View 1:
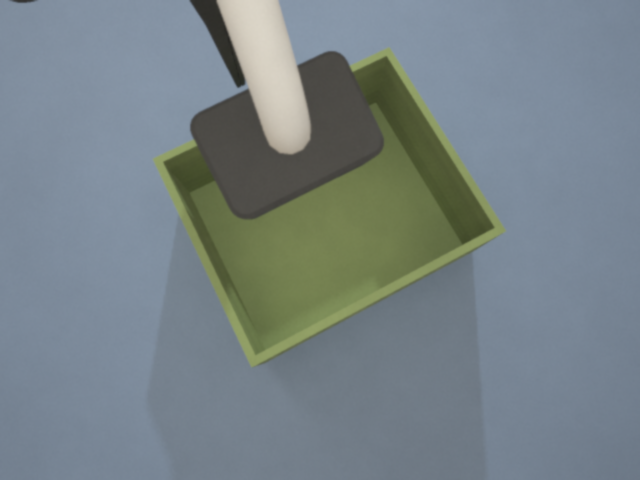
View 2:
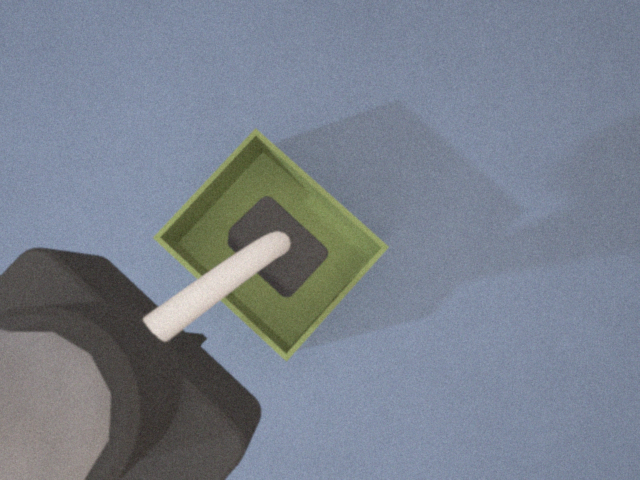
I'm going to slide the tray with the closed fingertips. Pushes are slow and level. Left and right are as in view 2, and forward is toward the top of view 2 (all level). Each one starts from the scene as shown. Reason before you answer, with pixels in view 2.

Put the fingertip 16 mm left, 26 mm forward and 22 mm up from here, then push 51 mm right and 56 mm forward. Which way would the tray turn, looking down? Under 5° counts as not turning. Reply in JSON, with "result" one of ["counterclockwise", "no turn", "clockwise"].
Center of mass: [274, 245]
Path: [174, 306] to [242, 233]
Looking along the push, its line passes 22 mm left of the center of mass.
Pushing on the left turns it clockwise.
Answer: {"result": "clockwise"}

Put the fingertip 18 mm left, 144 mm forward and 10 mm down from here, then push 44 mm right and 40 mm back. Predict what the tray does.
Center of mass: [274, 245]
Path: [188, 165] to [240, 212]
Looking along the push, its line passes 1 mm left of the center of mass.
That leaves almost no lever to turn it.
Answer: It slides along with almost no turn.

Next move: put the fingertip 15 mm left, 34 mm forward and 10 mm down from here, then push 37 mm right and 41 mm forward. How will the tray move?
Center of mass: [274, 245]
Path: [188, 295] to [234, 246]
Looking along the push, its line passes 26 mm left of the center of mass.
Pushing on the left turns it clockwise.
Answer: It slides, and turns clockwise by about 10° (seen from above).

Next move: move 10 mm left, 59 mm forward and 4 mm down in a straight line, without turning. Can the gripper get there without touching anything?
Path of the gripper's tip: [202, 338] to [193, 265]
Height above the table: 23 mm to 19 mm
After 49 mm, a finger hits the tray at [185, 267].
Answer: No

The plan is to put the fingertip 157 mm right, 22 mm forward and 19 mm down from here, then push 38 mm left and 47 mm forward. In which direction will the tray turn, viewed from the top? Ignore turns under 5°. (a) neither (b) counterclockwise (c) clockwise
Center of mass: [274, 245]
Path: [395, 309] to [349, 253]
Looking along the push, its line passes 45 mm right of the center of mass.
Pushing on the right turns it counterclockwise.
Answer: b
